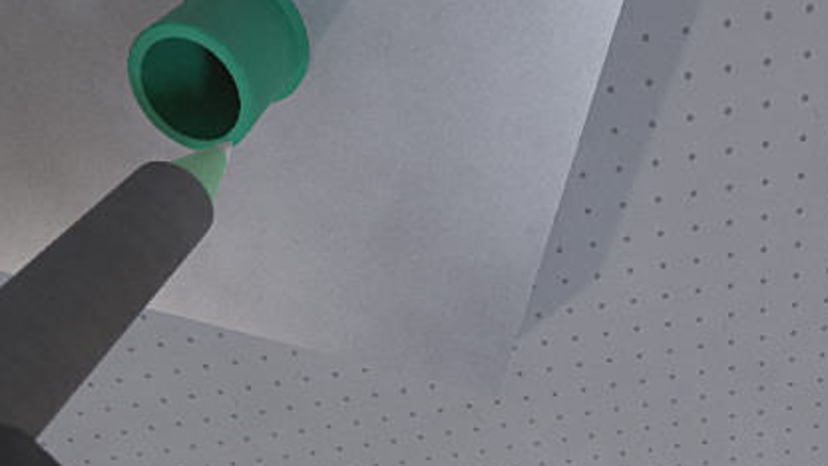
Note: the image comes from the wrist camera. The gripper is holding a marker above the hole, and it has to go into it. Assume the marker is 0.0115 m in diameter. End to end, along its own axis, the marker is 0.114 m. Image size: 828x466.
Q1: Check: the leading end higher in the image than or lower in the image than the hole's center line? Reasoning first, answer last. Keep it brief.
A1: Leading end at (228, 144), hole at (191, 91)
Gap along the axis ≈ 3.3 mm
Pushed straight in, it lands at (234, 137)
Its miss has a component of 48.9 px toward the bottom of the picture
Scale that way ≈ 6.67 px/mm
Offset = 48.9 / 6.67 = 7.3 mm
Final answer: lower
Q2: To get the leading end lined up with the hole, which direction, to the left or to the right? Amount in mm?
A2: 4.8 mm left
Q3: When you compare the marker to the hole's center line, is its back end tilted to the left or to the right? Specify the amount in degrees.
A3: 1 degree left
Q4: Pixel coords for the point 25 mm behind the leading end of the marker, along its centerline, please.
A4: (175, 199)
